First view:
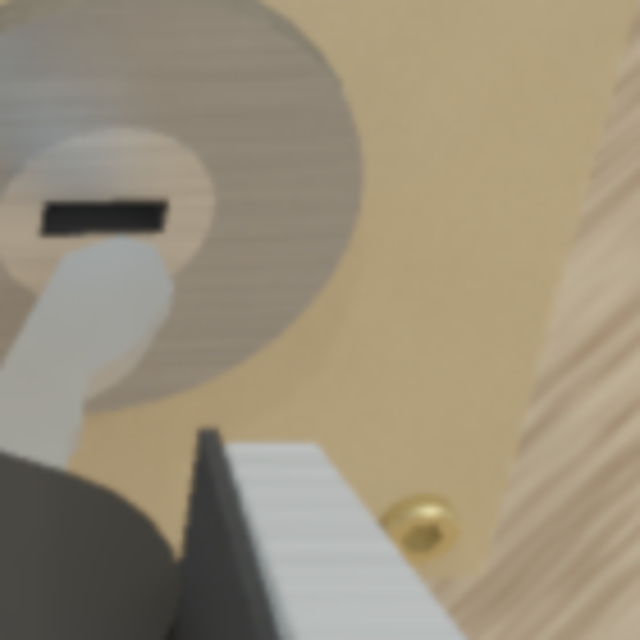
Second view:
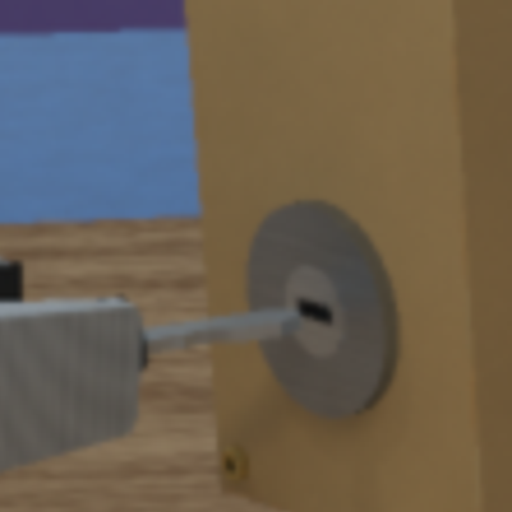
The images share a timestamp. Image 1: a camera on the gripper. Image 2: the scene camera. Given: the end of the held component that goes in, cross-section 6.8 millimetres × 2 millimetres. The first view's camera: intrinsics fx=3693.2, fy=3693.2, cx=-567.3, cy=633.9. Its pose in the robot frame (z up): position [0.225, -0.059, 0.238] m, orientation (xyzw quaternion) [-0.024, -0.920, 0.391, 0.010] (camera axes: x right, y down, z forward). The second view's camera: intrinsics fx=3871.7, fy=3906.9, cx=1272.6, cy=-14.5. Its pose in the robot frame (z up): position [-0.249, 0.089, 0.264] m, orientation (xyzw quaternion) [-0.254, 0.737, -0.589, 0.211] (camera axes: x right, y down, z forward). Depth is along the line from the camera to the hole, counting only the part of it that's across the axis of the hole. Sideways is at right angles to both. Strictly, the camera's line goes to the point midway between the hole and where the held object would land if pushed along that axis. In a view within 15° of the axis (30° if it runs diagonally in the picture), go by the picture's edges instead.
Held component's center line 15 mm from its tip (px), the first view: (50, 412)
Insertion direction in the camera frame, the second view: [0.62, -0.18, 0.76]
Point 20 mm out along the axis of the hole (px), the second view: (193, 347)
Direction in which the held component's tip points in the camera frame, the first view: [0.43, -0.65, 0.63]
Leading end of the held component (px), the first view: (135, 254)
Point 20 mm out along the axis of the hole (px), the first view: (170, 442)

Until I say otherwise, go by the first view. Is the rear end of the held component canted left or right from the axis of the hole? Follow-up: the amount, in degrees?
27 degrees left

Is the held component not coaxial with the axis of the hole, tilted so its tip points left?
No
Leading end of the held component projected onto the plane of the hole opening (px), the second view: (320, 313)
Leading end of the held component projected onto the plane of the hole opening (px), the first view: (124, 218)
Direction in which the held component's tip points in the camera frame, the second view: [0.92, -0.12, 0.37]
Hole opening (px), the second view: (314, 311)

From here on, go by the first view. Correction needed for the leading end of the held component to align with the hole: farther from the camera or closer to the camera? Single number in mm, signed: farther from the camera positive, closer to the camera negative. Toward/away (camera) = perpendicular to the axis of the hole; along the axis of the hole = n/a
-0.5
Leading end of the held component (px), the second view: (299, 319)
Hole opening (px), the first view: (103, 217)
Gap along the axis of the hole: 3.4 mm

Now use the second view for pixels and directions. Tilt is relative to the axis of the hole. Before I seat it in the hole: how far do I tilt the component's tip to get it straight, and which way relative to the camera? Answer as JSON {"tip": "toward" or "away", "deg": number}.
{"tip": "away", "deg": 28}

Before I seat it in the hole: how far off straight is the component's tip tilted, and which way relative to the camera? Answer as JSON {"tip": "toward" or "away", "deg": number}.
{"tip": "toward", "deg": 28}
